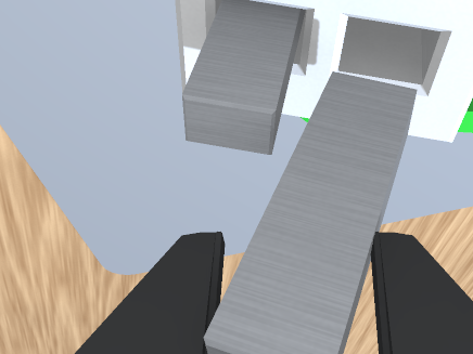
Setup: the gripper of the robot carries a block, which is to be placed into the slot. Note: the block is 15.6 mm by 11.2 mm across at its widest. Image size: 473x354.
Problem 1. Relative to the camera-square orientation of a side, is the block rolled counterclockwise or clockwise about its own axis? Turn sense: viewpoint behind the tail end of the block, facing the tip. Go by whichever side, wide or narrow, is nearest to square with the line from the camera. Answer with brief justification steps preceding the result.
Across its tip, its midline runs from (334, 93) to (410, 110)
Square to the camera, that would run from (335, 88) to (408, 115)
So it's rolled about 10° counterclockwise
Answer: counterclockwise
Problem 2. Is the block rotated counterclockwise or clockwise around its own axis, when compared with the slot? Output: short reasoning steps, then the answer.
Across its tip, its midline runs from (334, 93) to (410, 110)
Matched to the slot, that would run from (334, 90) to (409, 113)
So it's rolled about 5° counterclockwise
Answer: counterclockwise
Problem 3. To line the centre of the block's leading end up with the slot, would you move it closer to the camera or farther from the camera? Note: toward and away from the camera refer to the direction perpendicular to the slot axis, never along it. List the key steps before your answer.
Tip at (371, 101), slot at (386, 57)
Gap along the axis ≈ 12.7 mm
Pushed straight in, it lands at (374, 60)
Its miss has a component of 3.5 px farther from the camera
Scale that way ≈ 3.97 px/mm
Offset = 3.5 / 3.97 = 0.9 mm
Answer: closer
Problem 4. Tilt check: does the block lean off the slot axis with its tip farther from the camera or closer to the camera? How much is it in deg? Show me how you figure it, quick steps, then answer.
If it were straight, the block would be seen about 42° from end-on
It's seen about 41° from end-on
Its tail end leans 42 - 41 = 1° closer to the camera, so its tip points farther from the camera
Answer: 1° farther
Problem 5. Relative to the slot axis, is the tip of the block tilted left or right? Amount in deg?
11° right
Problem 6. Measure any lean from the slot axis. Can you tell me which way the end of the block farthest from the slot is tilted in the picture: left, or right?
Left
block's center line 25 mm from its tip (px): (334, 199)
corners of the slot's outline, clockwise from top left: (347, 21), (441, 36), (422, 89), (337, 75)
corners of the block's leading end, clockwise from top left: (336, 72), (414, 89), (405, 130), (333, 113)
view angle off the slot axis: 37°
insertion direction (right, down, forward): [0.14, -0.73, 0.67]
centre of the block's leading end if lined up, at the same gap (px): (384, 99)
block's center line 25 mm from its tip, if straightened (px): (363, 207)
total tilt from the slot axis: 11°
